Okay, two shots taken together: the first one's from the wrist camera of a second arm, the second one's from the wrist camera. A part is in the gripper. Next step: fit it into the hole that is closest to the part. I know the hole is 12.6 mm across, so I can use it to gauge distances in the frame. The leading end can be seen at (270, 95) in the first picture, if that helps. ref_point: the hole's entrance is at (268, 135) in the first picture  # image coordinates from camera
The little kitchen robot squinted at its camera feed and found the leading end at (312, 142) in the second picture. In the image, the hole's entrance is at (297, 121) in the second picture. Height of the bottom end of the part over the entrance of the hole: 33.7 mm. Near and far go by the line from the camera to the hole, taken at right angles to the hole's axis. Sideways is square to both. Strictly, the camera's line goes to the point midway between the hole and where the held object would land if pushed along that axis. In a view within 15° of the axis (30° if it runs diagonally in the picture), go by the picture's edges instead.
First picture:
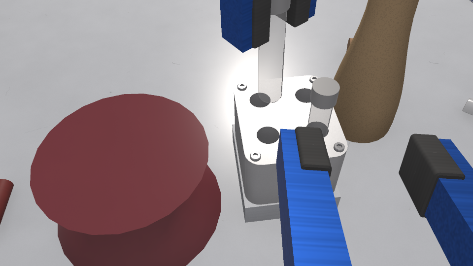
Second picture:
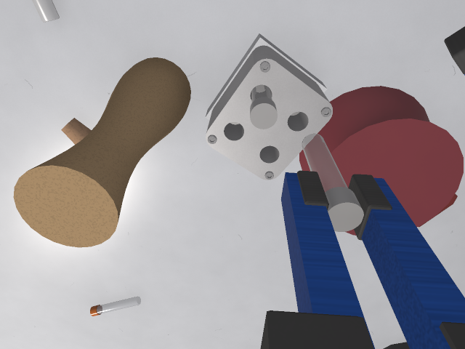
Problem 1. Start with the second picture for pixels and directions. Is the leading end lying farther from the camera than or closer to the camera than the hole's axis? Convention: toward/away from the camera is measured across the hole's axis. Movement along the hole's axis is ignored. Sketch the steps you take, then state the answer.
The second picture: leading end at (312, 142), hole at (297, 121)
The first picture: leading end at (270, 95), hole at (268, 135)
Let g be the gap along the axis, d the offset away from the second picture's camera, and s the offset to the right in the second picture
s ≈ 3.4 mm
In the second picture it looks 12.7 mm out along the axis: 0.4 g + 0.91 d - 0.02 s = 12.7
In the first picture it looks 19.2 mm out along the axis: 0.65 g + 0.24 d - 0.72 s = 19.2
Solving: g = 33.6 mm, d = -0.7 mm
Answer: Closer
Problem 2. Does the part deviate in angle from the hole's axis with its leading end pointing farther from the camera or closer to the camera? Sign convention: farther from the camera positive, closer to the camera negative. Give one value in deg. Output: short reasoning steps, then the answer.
Leading end at (312, 142)
50 mm back along its center line: (337, 202)
If it were straight, that would be at (335, 200)
The difference has a component of 2.1 px farther from the camera
At about 2.08 px/mm, that's 2.1 / 2.08 = 1.0 mm
Its tail end leans asin(1.0 / 50) = 1° that way, so its leading end points closer to the camera
Answer: -1
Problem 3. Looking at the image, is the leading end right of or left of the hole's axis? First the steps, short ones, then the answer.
Leading end at (312, 142), hole at (297, 121)
Gap along the axis ≈ 33.7 mm
Pushed straight in, it lands at (302, 118)
Its miss has a component of 5.8 px right
Scale that way ≈ 1.71 px/mm
Offset = 5.8 / 1.71 = 3.4 mm
Answer: Right
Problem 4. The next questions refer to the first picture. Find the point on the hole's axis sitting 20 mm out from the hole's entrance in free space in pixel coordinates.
(269, 110)
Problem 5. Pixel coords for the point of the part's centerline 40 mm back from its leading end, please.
(272, 25)
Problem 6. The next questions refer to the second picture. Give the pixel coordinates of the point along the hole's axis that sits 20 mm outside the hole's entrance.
(302, 135)
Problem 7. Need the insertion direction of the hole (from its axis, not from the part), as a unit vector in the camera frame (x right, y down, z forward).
[0.04, -0.52, 0.85]
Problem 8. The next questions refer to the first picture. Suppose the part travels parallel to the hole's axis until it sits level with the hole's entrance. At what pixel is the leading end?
(267, 139)
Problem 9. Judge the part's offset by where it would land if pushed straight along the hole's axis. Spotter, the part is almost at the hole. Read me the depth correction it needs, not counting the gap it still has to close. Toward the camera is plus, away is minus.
-3.5 mm
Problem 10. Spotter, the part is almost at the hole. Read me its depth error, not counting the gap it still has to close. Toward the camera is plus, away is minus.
+3.5 mm
